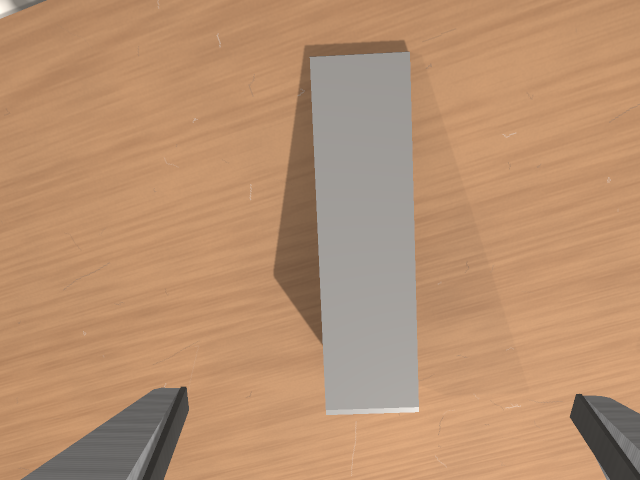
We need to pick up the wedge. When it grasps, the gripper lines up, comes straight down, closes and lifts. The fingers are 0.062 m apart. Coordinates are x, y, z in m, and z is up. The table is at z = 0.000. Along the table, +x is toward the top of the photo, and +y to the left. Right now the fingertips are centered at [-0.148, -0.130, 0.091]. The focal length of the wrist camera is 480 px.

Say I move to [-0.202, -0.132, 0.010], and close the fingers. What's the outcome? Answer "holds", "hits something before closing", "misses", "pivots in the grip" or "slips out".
holds

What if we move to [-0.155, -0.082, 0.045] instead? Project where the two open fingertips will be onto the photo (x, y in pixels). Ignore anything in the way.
[55, 296] and [295, 300]

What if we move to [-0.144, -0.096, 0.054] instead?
[83, 273] and [352, 278]

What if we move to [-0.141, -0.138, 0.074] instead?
[251, 310] and [581, 316]
